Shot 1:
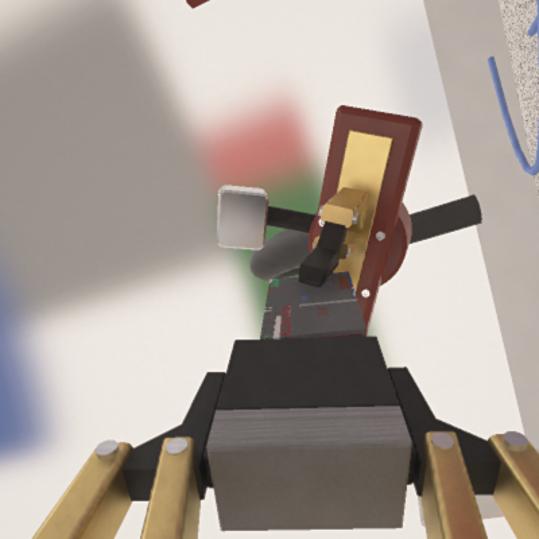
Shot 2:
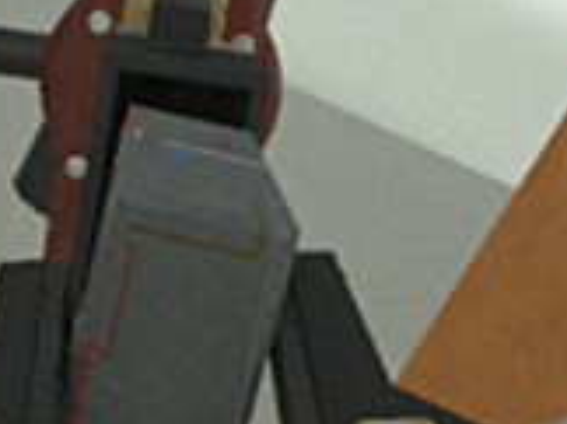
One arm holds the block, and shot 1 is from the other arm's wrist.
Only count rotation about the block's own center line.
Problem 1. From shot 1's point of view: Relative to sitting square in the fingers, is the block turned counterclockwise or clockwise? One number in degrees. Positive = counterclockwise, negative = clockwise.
+15.6
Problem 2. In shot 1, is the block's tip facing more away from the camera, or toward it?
toward
